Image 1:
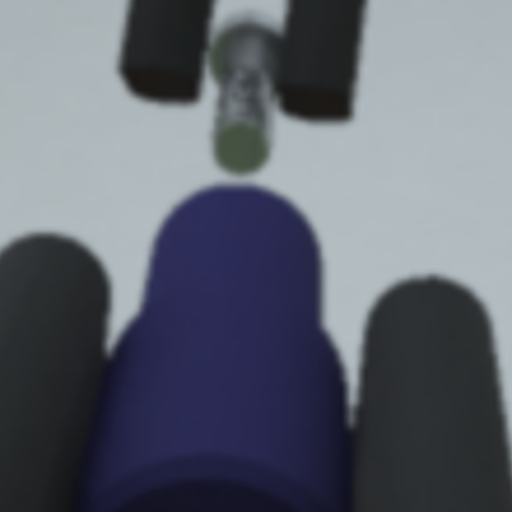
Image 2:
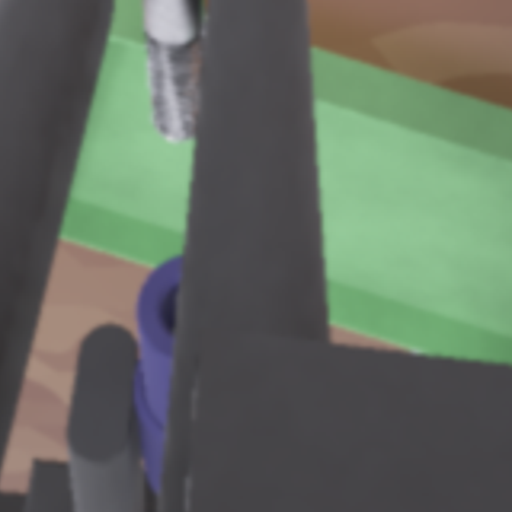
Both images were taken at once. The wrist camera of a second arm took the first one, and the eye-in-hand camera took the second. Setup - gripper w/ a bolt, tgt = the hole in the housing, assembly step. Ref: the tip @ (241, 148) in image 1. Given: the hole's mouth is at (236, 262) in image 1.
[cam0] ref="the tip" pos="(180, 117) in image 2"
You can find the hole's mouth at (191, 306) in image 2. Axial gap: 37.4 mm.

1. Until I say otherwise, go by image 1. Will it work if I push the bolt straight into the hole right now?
Not yet. Move the bolt 0.3 cm to the near side. Then push it straight in.
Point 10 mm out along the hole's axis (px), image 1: (240, 216)
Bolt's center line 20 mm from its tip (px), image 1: (246, 88)
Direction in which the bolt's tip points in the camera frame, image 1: [0.00, 0.18, -0.98]
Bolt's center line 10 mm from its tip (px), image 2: (177, 63)
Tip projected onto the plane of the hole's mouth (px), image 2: (190, 278)
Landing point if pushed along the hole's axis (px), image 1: (226, 302)
